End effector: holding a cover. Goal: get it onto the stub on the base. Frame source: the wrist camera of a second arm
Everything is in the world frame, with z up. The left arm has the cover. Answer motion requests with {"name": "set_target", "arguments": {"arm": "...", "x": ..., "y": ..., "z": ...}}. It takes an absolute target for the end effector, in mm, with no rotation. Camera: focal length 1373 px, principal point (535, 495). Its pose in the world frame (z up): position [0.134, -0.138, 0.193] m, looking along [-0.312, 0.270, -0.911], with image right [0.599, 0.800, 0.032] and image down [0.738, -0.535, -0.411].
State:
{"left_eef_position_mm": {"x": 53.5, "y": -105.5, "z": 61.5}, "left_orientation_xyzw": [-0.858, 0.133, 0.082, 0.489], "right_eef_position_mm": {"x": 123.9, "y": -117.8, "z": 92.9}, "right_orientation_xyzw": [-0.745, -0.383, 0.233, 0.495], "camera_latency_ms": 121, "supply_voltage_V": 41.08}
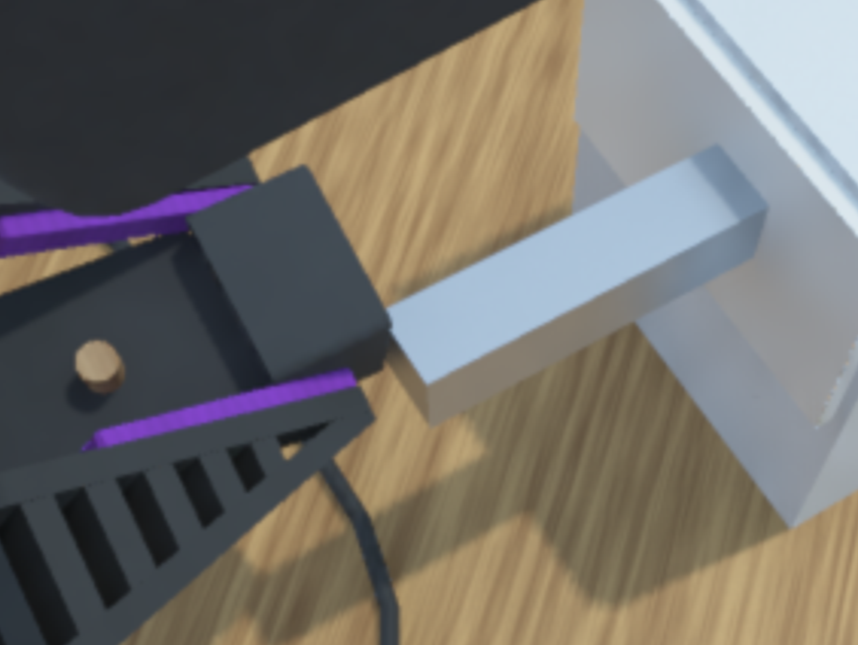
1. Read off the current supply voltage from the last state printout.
41.08 V
